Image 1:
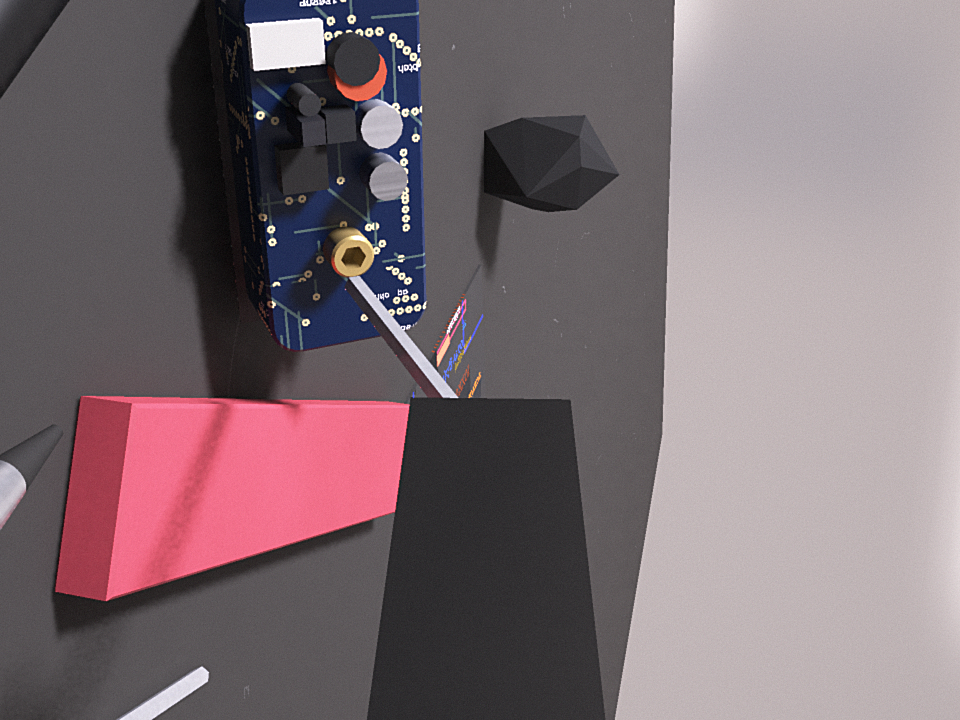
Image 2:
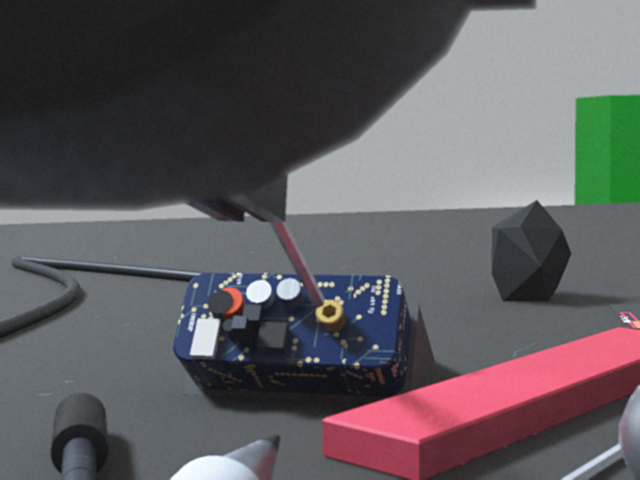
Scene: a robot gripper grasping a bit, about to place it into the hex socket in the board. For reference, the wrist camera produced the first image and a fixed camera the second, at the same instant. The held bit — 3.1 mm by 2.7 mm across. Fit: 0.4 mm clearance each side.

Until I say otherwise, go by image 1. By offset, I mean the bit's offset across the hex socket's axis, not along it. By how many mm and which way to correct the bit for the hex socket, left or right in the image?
3.1 mm right

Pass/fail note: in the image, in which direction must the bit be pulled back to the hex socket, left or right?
Right

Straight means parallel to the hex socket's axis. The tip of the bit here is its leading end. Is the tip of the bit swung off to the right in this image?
Yes.

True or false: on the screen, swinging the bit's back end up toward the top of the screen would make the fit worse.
True

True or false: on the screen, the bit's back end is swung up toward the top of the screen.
True

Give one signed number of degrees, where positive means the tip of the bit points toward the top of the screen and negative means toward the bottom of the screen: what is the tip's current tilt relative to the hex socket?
-2.1
